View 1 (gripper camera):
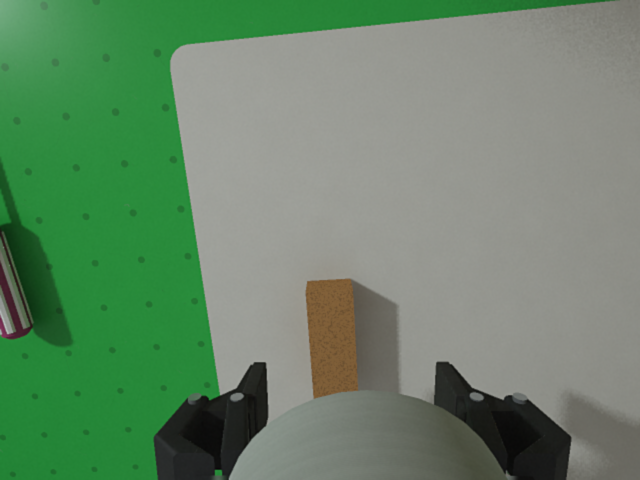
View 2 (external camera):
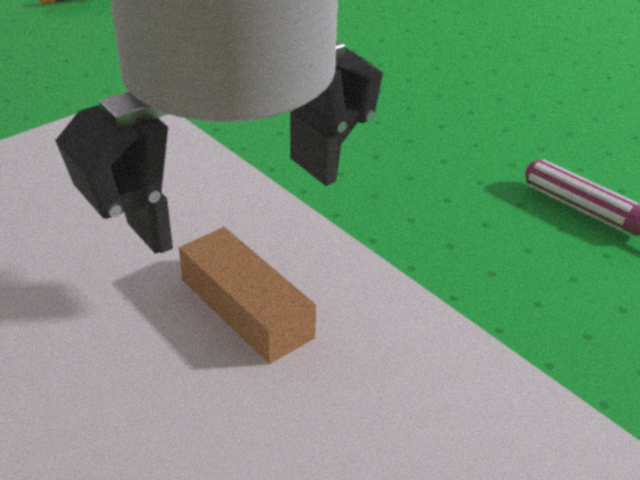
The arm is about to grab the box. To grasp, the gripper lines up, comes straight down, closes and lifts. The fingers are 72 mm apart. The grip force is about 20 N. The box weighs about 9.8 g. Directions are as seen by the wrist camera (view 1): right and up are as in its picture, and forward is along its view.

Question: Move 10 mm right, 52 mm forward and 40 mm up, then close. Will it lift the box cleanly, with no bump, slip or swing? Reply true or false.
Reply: true

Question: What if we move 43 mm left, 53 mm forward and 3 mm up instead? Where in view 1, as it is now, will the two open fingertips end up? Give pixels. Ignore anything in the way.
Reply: [206, 347] and [331, 347]

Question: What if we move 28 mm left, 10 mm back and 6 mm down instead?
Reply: [195, 414] and [373, 414]

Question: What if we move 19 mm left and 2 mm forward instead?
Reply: [225, 387] and [389, 387]
